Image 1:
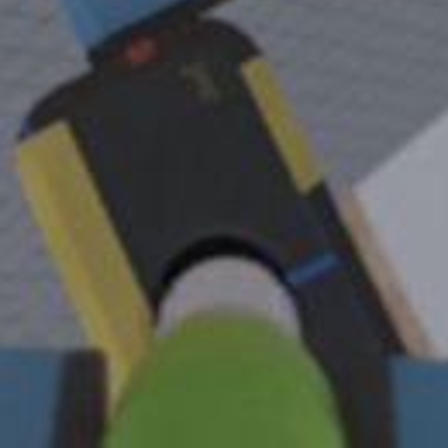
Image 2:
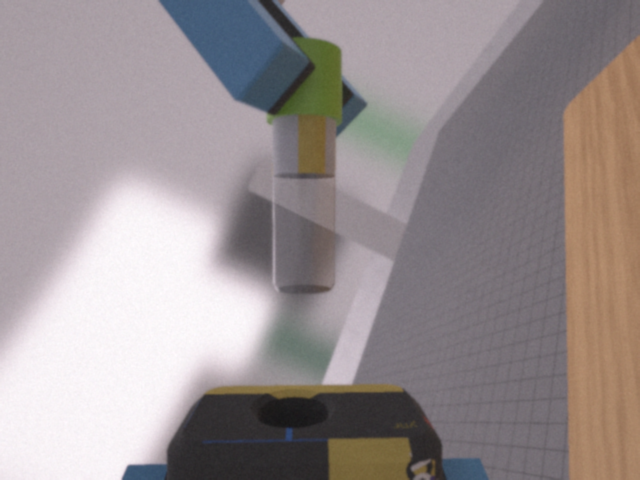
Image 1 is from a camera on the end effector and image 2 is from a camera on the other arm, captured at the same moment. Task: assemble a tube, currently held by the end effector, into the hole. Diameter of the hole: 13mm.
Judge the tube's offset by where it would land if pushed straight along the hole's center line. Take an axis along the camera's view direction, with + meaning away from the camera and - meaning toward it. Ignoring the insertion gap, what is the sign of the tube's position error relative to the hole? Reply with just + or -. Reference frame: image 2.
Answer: -
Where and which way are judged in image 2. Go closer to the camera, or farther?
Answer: Farther.
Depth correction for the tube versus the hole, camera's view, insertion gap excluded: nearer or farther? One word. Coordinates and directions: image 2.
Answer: farther
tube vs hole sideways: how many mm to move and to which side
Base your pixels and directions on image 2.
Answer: 2.0 mm, left
